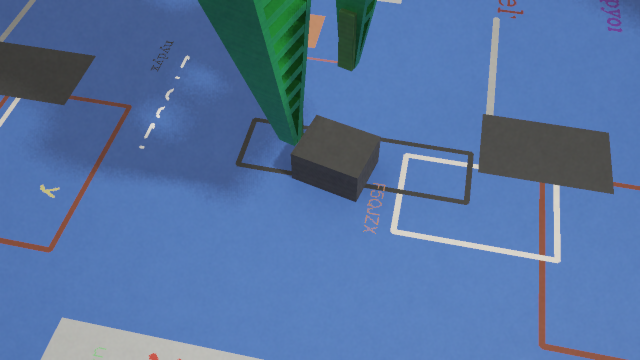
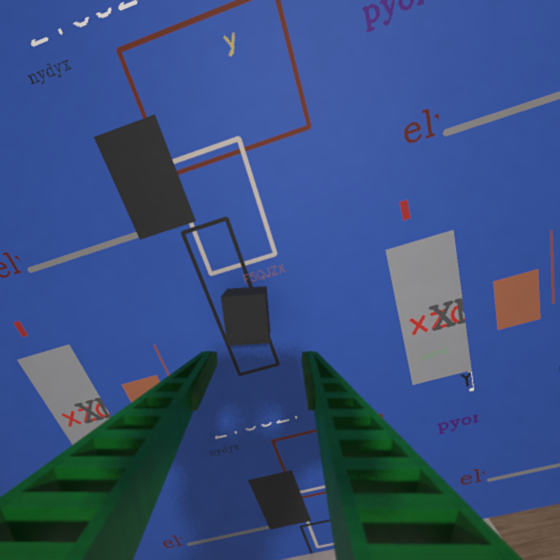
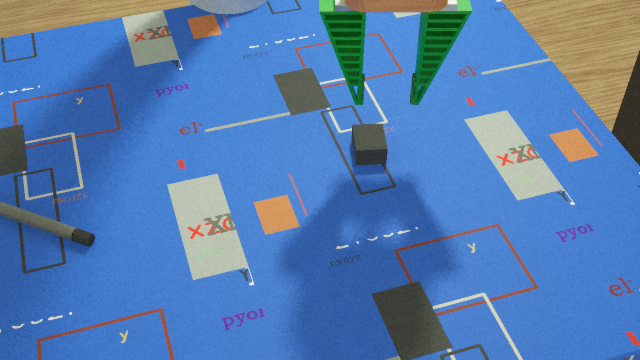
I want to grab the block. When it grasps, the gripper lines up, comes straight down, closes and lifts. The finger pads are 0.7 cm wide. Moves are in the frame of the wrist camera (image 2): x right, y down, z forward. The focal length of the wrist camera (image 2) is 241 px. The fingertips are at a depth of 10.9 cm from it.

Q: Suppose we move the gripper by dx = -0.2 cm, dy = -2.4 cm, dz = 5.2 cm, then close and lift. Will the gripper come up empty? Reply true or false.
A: true
